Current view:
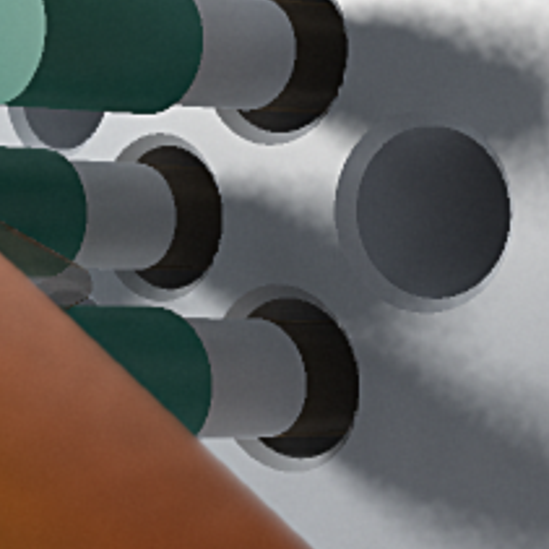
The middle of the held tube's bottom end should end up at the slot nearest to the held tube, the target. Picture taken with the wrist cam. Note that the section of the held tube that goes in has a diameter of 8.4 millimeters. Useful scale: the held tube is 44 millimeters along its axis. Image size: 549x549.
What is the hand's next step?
Shift the held tube 5.3 mm toward the top of the picture and 2.6 mm nearer to the camera. Then push it straight in.
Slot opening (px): (419, 211)
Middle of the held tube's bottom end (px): (80, 283)
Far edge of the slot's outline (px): (346, 211)
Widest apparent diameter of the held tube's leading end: 34 px
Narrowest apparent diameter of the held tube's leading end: 23 px
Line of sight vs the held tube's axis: 50°
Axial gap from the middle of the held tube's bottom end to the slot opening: 25.6 mm
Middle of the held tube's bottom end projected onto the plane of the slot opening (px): (386, 289)
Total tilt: 0°
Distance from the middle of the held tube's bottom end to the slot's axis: 5.9 mm
